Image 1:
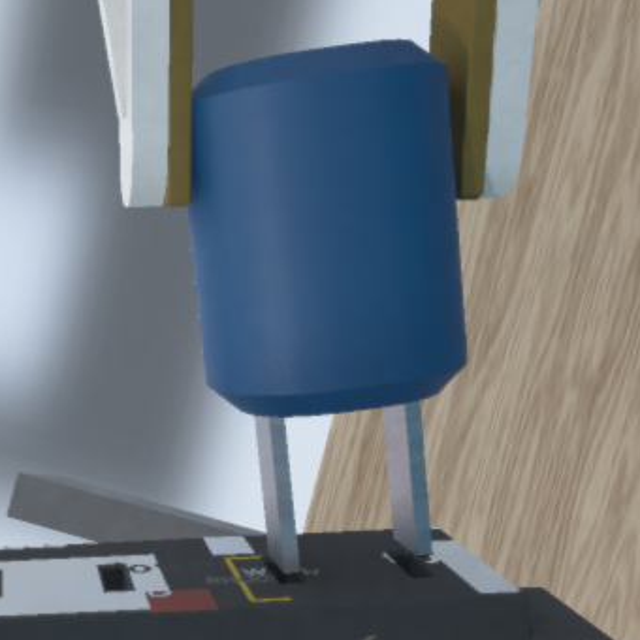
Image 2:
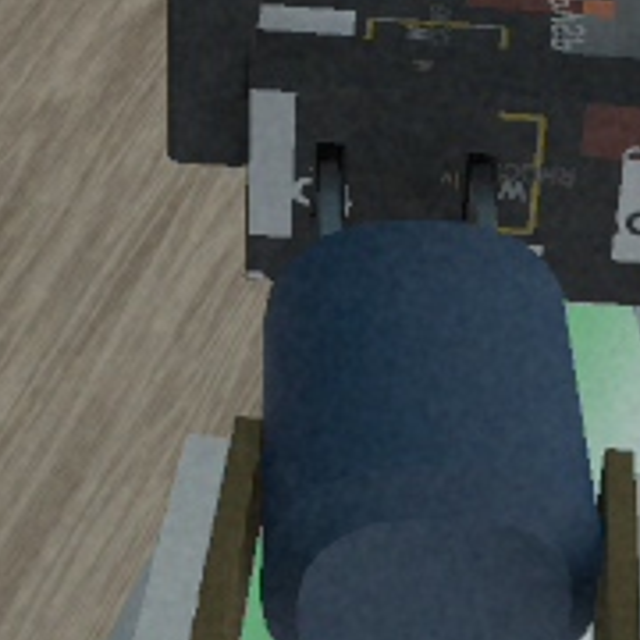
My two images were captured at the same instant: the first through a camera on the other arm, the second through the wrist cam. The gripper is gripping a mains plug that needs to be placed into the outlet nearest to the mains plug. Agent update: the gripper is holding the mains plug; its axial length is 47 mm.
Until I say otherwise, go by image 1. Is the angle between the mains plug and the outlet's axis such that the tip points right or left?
right

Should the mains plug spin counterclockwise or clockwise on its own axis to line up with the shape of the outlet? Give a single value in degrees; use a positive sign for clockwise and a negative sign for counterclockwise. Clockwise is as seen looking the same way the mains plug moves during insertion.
0.0
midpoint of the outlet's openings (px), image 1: (348, 566)
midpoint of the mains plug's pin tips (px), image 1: (348, 558)
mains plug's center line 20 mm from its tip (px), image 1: (329, 357)
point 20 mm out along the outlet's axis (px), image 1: (351, 366)
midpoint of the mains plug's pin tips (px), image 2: (402, 190)
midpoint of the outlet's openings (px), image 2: (403, 185)
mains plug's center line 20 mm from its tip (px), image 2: (414, 345)
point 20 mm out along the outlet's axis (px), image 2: (392, 328)
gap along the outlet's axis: 0.9 mm
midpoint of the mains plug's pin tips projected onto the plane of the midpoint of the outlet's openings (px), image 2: (403, 184)
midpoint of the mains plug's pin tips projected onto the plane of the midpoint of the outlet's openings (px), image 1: (348, 566)

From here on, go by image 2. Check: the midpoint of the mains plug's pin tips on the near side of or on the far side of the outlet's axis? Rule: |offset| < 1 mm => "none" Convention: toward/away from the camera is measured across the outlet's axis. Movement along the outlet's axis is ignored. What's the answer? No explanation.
none
